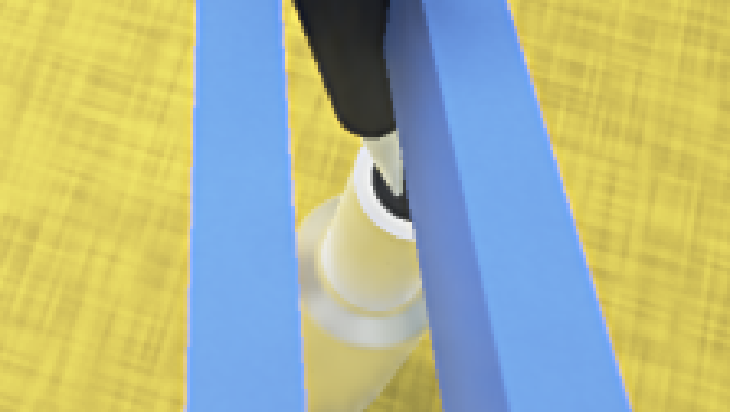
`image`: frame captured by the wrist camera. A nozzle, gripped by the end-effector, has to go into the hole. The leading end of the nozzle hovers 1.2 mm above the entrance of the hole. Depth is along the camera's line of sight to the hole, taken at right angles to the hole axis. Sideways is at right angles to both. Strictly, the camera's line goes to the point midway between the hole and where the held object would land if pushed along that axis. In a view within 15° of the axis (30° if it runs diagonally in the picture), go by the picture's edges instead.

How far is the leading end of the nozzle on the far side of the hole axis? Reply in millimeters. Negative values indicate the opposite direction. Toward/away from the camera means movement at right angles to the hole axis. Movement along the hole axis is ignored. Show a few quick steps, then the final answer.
Tip at [397, 191], hole at [414, 179]
Gap along the axis ≈ 1.2 mm
Pushed straight in, it lands at [396, 193]
Its miss has a component of 20.8 px to the near side
Scale that way ≈ 6.38 px/mm
Offset = 20.8 / 6.38 = 3.3 mm
Answer: -3.3

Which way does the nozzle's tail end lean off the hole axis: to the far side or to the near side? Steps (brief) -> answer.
Tip at [397, 191]
50 mm back along its center line: [368, 92]
If it were straight, that would be at [457, 68]
The difference has a component of 58.4 px to the near side
At about 7.79 px/mm, that's 58.4 / 7.79 = 7.5 mm
Its tail end leans asin(7.5 / 50) = 9° that way, so its tip points to the far side
Answer: Near side

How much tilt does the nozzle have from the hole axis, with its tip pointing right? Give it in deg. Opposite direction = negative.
9

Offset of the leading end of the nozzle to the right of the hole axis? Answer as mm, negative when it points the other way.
-1.5
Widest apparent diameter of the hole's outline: 90 px
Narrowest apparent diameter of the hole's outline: 82 px
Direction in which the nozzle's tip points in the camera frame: [0.21, 0.42, 0.88]
